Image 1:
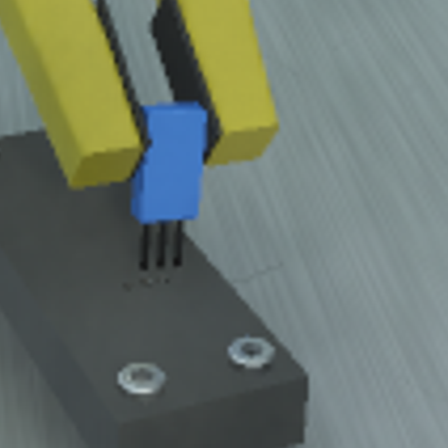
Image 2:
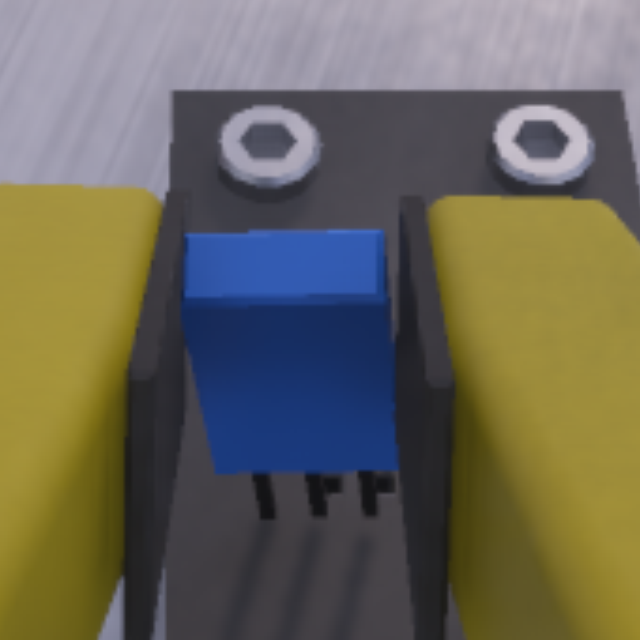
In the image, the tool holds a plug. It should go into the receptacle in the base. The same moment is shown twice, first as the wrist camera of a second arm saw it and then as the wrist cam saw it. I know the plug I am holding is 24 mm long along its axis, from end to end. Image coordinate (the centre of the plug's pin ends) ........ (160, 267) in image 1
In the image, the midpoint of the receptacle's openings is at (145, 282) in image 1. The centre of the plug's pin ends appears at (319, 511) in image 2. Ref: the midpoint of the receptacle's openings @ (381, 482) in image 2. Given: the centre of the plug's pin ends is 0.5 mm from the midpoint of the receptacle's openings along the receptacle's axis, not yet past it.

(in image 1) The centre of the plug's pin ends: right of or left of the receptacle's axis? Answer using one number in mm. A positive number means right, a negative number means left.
2.0

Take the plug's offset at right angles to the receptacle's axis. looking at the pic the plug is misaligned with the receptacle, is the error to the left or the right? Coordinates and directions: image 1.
to the right

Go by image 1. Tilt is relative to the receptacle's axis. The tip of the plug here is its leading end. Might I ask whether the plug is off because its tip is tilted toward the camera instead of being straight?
Yes

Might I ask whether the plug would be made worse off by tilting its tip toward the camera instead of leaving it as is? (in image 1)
Yes
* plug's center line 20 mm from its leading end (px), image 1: (171, 132)
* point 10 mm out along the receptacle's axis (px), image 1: (147, 220)
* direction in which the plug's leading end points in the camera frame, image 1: [-0.06, 0.97, 0.25]
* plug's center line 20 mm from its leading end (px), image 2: (288, 307)
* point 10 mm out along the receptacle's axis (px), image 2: (391, 362)
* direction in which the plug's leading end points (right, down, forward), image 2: [0.08, 0.64, 0.76]
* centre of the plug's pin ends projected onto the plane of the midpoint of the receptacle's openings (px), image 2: (319, 516)
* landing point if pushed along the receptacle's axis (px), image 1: (160, 270)
